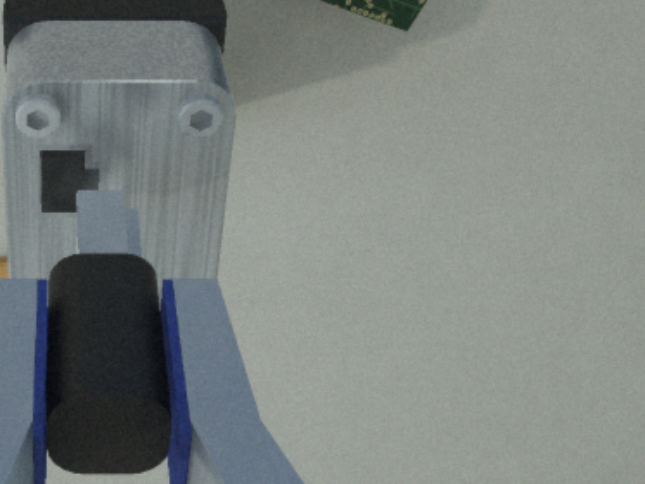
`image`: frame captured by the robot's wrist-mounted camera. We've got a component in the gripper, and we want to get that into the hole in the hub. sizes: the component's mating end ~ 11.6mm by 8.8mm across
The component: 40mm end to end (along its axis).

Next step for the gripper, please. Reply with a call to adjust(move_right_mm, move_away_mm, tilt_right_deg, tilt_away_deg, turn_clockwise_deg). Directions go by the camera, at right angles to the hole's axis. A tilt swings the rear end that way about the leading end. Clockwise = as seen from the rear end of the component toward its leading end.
adjust(-5.4, -0.3, 0, 0, 0)
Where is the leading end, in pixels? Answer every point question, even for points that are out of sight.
[99, 220]
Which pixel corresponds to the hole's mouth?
[62, 181]
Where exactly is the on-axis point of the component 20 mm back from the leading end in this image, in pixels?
[103, 315]
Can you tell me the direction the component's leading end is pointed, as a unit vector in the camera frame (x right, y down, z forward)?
[0.00, -0.59, 0.81]
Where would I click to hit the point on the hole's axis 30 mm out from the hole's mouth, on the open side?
[61, 317]
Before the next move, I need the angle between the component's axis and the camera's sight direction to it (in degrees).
38
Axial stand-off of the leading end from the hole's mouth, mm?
9.3 mm
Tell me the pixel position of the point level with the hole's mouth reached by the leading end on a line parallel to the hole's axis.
[98, 183]
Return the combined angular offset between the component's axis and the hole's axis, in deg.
0
